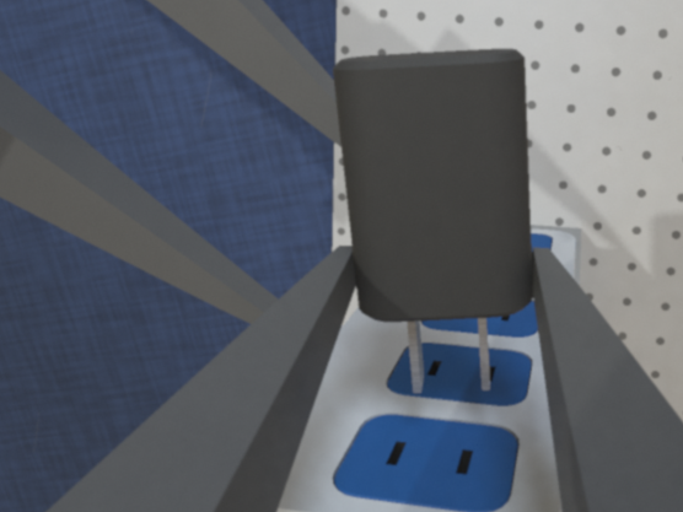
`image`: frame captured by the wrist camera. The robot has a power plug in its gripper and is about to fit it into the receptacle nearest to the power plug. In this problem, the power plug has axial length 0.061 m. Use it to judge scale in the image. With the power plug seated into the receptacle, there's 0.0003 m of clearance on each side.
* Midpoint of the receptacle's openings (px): [430, 457]
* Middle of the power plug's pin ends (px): [452, 383]
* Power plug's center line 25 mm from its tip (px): [443, 260]
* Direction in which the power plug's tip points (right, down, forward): [0.05, 0.97, 0.25]
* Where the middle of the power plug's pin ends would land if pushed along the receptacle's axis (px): [451, 432]
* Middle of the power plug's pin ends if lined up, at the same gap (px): [430, 406]
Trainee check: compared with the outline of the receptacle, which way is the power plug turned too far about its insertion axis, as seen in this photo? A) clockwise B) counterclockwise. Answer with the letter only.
B
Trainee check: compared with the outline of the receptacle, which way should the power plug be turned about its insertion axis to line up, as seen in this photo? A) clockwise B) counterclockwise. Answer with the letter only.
A
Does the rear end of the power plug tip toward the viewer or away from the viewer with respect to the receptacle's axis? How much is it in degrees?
Toward, 1°
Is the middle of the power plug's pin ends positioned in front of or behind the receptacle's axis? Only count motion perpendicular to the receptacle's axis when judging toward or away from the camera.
Behind
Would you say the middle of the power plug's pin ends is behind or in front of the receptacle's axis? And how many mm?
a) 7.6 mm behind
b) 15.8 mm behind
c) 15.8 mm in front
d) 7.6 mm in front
a
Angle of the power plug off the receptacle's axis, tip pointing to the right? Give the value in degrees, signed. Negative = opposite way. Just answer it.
4
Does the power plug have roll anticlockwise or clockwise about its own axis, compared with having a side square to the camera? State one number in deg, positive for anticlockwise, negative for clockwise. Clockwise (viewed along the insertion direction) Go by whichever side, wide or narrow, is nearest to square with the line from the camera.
-4
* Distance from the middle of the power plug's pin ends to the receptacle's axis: 8.5 mm
